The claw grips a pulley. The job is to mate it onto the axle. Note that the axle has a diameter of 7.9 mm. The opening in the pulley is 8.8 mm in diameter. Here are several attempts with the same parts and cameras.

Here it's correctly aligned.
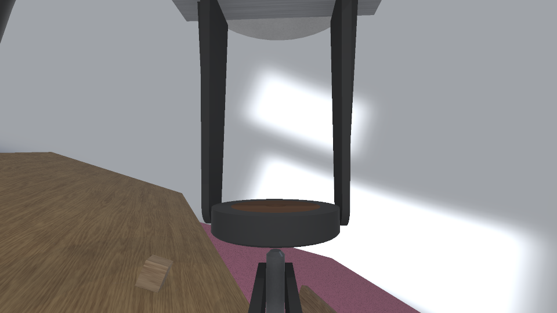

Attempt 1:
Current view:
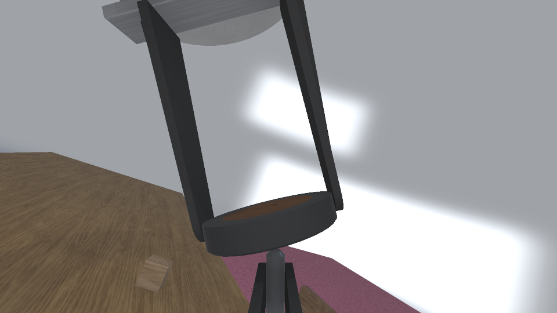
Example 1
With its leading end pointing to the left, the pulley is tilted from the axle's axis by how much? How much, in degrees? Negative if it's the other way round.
-14
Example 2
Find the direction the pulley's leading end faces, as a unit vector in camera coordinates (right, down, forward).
[0.23, 0.97, -0.08]

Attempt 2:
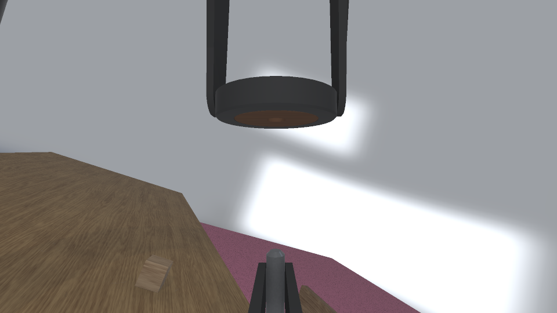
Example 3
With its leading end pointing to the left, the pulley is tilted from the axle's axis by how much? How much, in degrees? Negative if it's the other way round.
0
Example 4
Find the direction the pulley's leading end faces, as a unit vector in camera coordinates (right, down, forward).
[0.00, 1.00, -0.04]

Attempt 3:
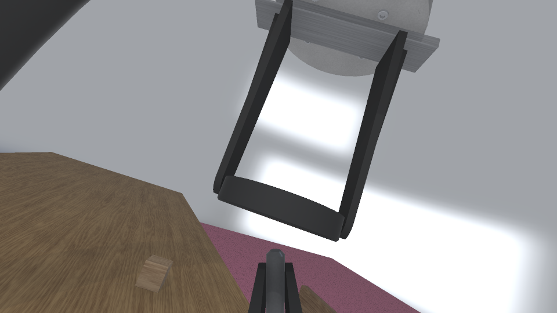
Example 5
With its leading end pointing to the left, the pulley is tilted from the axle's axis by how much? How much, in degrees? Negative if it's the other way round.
+19
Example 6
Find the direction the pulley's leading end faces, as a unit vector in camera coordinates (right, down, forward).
[-0.33, 0.91, -0.25]

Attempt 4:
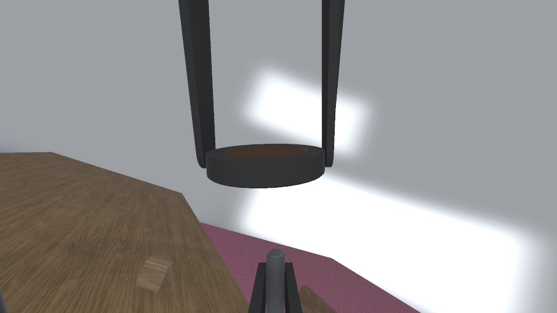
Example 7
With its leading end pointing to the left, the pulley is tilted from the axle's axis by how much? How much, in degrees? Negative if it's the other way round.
-2
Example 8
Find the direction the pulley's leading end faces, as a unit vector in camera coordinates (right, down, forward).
[0.02, 0.99, 0.17]
